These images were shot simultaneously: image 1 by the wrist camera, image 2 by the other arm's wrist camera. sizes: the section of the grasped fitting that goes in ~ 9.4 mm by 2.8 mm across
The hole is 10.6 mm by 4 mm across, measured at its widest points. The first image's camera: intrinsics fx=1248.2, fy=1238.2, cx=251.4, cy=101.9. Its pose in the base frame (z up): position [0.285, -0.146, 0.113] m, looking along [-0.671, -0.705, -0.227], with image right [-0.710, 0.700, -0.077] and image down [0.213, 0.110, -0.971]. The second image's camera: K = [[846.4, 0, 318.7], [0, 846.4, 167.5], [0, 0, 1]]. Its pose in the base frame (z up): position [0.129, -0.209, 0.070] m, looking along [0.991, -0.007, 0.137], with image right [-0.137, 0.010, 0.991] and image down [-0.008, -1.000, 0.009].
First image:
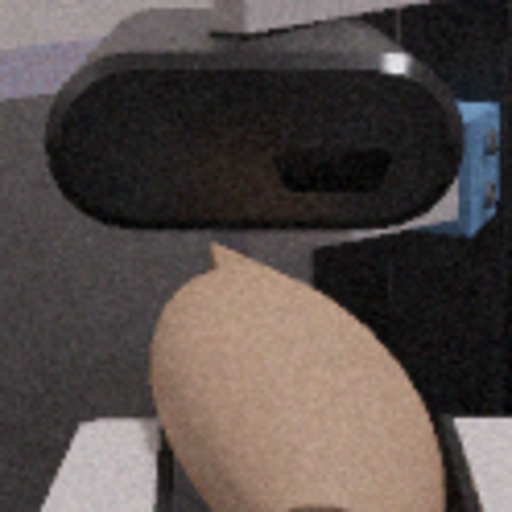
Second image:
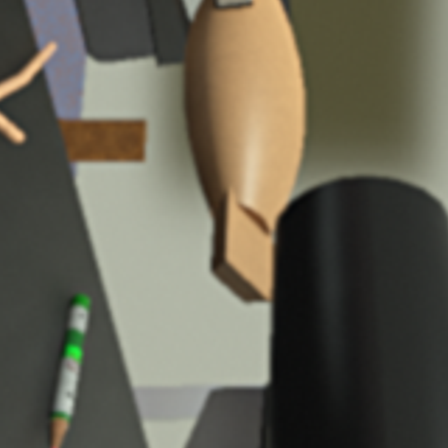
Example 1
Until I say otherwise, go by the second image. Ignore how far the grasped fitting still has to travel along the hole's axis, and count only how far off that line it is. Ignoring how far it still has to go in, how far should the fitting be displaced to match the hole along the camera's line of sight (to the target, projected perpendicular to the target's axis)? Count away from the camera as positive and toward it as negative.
-7.1 mm

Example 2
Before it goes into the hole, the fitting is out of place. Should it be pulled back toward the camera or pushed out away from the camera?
Pulled back

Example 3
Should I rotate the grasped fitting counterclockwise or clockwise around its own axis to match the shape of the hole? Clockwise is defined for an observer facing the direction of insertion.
Counterclockwise

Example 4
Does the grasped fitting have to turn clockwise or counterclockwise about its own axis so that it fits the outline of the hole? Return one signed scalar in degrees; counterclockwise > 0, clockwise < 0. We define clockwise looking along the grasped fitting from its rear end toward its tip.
27

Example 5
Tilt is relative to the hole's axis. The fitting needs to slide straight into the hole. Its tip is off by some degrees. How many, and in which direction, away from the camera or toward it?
4 degrees, away from the camera.

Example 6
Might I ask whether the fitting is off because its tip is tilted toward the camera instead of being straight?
No

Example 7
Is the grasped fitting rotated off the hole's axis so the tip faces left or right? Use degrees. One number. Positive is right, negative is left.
1

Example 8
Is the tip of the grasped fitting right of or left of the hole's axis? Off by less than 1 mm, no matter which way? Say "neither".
Left

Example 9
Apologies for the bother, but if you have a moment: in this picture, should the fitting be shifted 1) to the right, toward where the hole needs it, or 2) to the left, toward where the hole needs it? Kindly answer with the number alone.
1
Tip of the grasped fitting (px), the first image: (252, 276)
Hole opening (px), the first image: (331, 171)
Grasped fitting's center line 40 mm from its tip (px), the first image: (319, 491)
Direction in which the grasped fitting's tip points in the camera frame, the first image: [-0.09, -0.17, 0.98]
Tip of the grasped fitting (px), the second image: (238, 285)
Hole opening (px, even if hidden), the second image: (334, 248)
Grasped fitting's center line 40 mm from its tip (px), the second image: (248, 19)
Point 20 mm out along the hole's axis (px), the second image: (330, 103)
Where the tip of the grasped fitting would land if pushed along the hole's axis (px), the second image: (238, 289)
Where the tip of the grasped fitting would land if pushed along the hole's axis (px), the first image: (252, 274)

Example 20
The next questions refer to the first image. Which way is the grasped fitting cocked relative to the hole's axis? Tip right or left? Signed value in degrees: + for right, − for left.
-4

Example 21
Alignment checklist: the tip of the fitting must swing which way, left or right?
right
